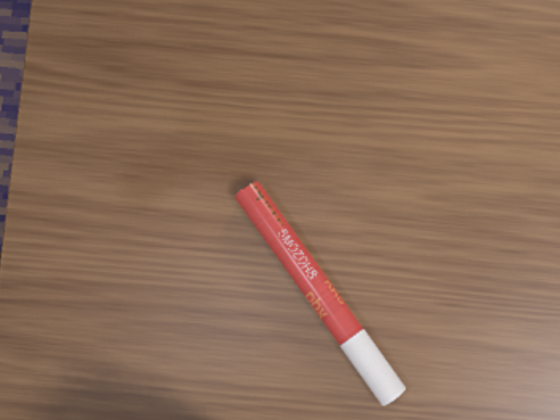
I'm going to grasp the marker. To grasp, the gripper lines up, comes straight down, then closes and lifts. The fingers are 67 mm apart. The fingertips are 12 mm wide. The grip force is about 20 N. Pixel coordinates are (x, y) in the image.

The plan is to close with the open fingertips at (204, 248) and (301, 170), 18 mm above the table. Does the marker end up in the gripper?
No.
